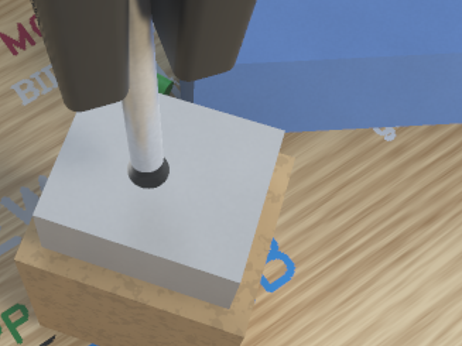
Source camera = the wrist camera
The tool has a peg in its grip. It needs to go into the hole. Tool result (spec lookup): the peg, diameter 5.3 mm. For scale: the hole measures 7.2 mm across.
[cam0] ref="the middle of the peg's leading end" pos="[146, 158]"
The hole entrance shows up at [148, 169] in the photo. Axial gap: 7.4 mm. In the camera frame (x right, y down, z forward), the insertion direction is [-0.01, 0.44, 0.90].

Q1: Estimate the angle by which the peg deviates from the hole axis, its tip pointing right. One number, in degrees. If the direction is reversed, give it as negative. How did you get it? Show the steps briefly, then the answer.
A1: Tip at [146, 158]
30 mm back along its center line: [132, 34]
If it were straight, that would be at [151, 54]
The difference has a component of 20.5 px left
At about 7.89 px/mm, that's 20.5 / 7.89 = 2.6 mm
Its top leans asin(2.6 / 30) = 5° that way, so its tip points right
=> 5

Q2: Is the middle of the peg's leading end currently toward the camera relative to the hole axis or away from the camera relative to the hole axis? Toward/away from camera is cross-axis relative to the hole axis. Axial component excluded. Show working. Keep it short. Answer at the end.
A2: Tip at [146, 158], hole at [148, 169]
Gap along the axis ≈ 7.4 mm
Pushed straight in, it lands at [145, 177]
Its miss has a component of 8.0 px toward the camera
Scale that way ≈ 5.39 px/mm
Offset = 8.0 / 5.39 = 1.5 mm
=> Toward

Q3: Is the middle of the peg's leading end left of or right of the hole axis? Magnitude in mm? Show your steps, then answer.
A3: Tip at [146, 158], hole at [148, 169]
Gap along the axis ≈ 7.4 mm
Pushed straight in, it lands at [145, 177]
Its miss has a component of 2.1 px left
Scale that way ≈ 5.95 px/mm
Offset = 2.1 / 5.95 = 0.4 mm
=> Left, 0.4 mm

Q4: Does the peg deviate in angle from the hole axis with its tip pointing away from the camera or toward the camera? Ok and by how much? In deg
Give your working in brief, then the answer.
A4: If it were straight, the peg would be seen about 26° from end-on
It's seen about 32° from end-on
Its top leans 32 - 26 = 6° away from the camera, so its tip points toward the camera
=> Toward, 6 deg
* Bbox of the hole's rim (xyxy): [127, 150, 169, 188]
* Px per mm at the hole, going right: 5.9
